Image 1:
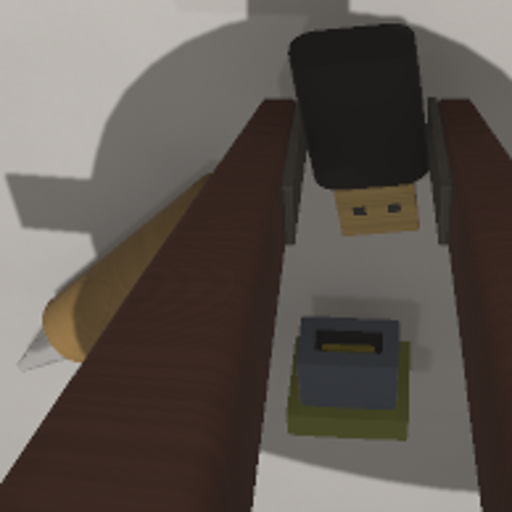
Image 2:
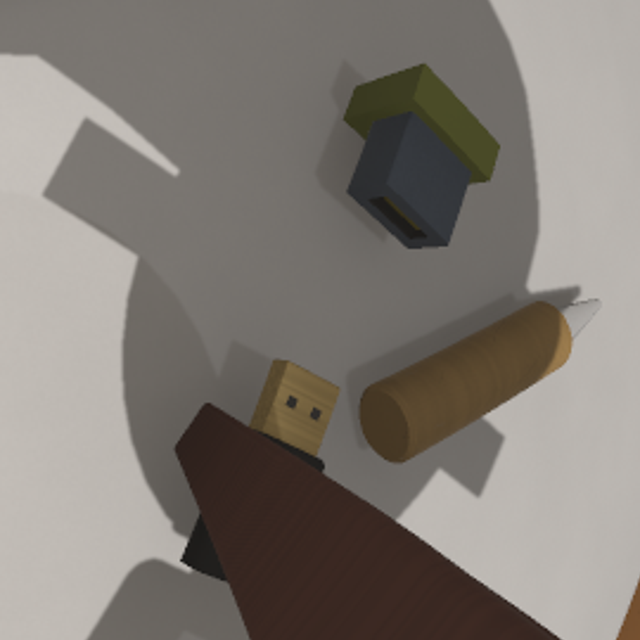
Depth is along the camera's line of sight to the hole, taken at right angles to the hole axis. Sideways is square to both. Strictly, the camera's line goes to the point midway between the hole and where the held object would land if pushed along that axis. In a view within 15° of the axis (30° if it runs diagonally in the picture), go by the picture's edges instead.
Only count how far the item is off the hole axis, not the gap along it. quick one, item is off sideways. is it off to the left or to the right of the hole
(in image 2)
to the left

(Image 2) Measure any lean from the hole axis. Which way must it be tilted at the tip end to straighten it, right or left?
right

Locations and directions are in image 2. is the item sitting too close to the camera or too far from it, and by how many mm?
too close to the camera, 3.3 mm

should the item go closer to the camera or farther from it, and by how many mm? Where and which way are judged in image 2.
farther from the camera, 3.3 mm

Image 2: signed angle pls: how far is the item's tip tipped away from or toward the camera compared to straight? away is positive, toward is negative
-5°

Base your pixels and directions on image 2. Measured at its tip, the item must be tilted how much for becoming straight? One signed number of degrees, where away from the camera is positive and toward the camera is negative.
+5°
